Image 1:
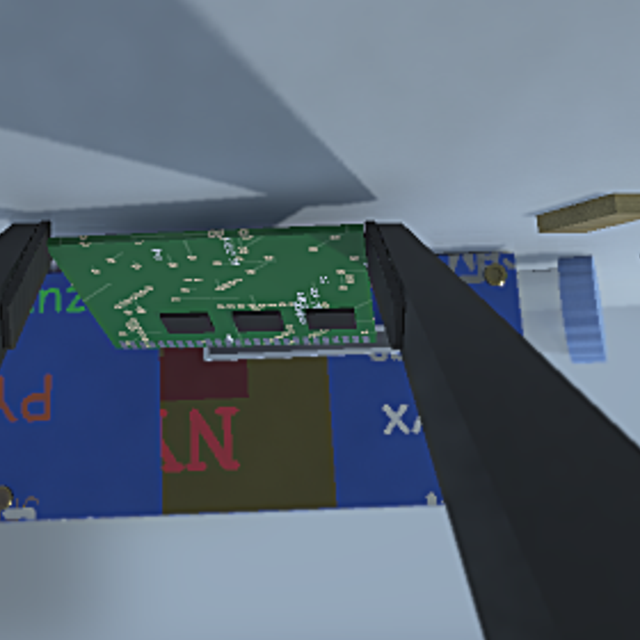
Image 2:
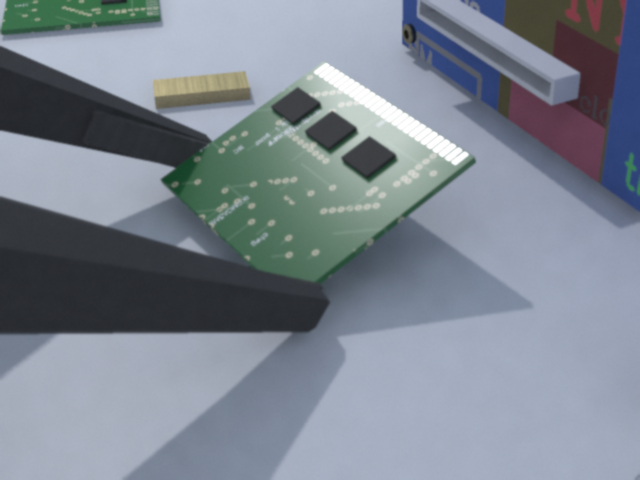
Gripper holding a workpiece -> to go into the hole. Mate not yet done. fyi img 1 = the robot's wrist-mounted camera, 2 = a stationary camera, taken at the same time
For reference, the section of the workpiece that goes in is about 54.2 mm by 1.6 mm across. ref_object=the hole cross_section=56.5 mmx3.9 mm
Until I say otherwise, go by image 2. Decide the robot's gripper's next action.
Tilt the workpiece's rear end 21° toward the top of the picture and 5° to the near side, pivoting on its leading end. Turn it 2° counterclockwise, as seen from its rear end. Shift the workpiece 9 mm toward the top of the picture and 16 mm to the far side. Then push it straight in.
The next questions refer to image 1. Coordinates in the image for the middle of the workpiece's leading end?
(243, 342)
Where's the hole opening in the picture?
(325, 341)
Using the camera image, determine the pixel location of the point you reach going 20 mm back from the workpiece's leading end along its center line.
(227, 303)
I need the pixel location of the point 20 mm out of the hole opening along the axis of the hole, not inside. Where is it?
(330, 339)
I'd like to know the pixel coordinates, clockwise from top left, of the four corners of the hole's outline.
(208, 338), (442, 328), (444, 344), (208, 354)
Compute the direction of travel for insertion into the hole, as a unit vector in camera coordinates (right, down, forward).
[0.04, 0.26, 0.97]
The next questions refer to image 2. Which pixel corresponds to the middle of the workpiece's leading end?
(394, 107)
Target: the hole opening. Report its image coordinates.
(479, 45)
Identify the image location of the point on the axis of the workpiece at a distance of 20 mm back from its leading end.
(324, 160)
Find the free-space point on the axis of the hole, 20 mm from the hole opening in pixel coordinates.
(408, 63)
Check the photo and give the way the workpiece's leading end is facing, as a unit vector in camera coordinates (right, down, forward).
[0.77, -0.59, 0.23]
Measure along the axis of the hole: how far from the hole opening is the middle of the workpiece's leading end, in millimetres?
35 mm
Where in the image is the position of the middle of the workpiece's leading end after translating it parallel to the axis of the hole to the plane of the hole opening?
(525, 73)
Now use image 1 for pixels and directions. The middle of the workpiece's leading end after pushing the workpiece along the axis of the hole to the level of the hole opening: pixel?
(248, 346)
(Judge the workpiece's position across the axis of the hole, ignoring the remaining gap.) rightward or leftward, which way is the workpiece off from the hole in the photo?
leftward
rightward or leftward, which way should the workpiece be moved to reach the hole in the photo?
rightward
